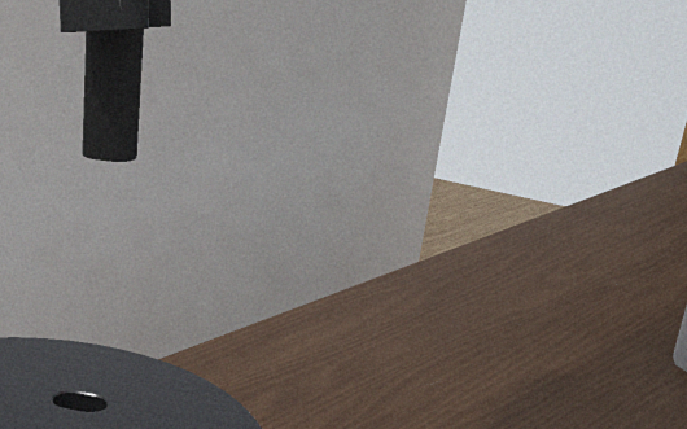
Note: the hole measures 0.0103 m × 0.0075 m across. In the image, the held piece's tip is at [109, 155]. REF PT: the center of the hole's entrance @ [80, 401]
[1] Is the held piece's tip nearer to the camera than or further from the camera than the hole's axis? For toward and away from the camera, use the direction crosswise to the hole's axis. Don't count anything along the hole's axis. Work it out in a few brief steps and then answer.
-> Lower end at [109, 155], hole at [80, 401]
Gap along the axis ≈ 43.4 mm
Pushed straight in, it lands at [96, 373]
Its miss has a component of 28.1 px further from the camera
Scale that way ≈ 2.18 px/mm
Offset = 28.1 / 2.18 = 12.9 mm
Answer: further
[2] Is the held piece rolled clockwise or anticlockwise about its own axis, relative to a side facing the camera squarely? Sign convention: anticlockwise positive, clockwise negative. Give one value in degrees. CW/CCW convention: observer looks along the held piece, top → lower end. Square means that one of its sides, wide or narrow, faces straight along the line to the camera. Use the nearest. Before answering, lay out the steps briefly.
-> Across its lower end, its midline runs from [83, 152] to [135, 158]
Square to the camera, that would run from [82, 154] to [136, 156]
So it's rolled about 16° clockwise
Answer: -16
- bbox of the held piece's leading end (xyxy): [82, 149, 136, 162]
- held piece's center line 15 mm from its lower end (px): [113, 71]
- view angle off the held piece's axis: 74°
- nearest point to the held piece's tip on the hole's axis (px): [92, 170]
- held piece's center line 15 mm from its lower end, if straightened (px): [114, 70]
